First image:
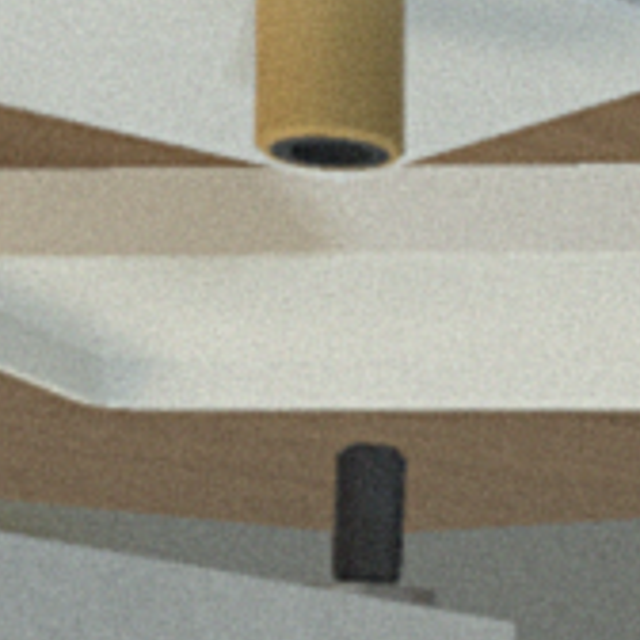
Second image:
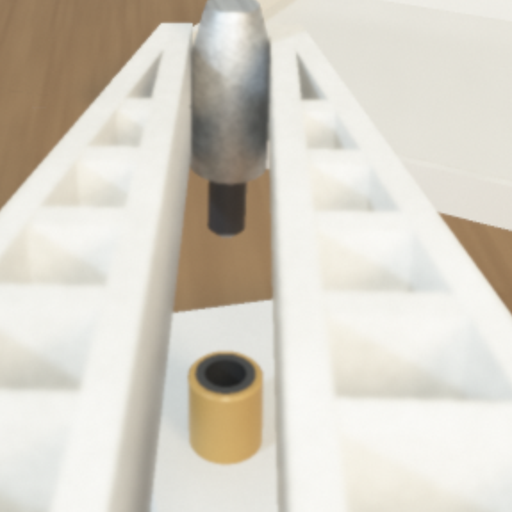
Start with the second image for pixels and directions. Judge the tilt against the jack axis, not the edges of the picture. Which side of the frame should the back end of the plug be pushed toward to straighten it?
Left
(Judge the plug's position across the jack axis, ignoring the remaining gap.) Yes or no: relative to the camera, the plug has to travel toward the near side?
Yes
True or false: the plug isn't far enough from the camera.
False
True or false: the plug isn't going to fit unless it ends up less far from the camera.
True
